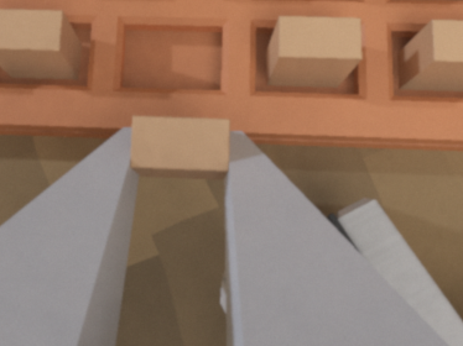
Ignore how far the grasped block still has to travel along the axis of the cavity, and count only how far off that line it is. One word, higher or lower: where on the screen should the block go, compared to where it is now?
higher
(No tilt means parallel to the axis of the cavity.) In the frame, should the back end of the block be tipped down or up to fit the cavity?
up
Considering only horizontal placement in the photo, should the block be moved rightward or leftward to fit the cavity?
It should be moved leftward.
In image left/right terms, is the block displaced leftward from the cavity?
No
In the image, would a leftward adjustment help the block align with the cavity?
Yes
